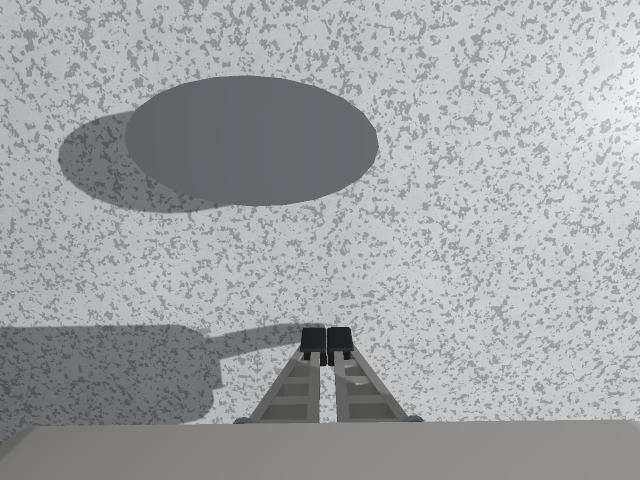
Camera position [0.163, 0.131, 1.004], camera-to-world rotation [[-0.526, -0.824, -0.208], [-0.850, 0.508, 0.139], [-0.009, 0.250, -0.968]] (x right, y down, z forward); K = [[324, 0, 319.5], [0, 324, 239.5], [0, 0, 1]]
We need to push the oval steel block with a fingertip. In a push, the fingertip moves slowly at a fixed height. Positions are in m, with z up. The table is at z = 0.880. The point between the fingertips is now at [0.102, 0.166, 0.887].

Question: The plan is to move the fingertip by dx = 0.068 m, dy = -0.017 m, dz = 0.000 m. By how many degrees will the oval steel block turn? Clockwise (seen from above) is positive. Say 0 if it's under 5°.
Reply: 0

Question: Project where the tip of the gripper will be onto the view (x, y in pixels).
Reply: [267, 164]

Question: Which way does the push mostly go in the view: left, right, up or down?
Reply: up

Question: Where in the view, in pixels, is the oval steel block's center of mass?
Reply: [259, 145]

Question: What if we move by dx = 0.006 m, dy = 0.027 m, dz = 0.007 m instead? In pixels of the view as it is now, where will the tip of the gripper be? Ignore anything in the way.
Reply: [258, 364]

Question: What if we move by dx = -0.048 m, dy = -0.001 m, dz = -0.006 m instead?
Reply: [383, 409]

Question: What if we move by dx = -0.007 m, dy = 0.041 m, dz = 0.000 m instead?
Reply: [252, 391]
